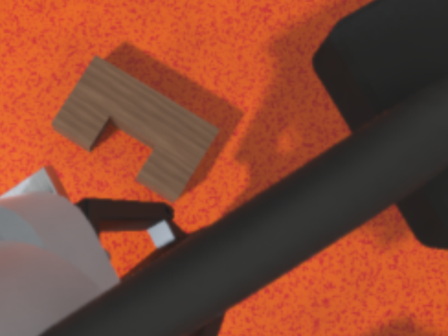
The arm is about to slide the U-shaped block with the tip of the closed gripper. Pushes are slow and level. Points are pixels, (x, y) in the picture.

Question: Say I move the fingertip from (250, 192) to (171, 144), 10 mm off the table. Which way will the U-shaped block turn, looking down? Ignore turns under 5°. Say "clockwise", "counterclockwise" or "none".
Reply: none
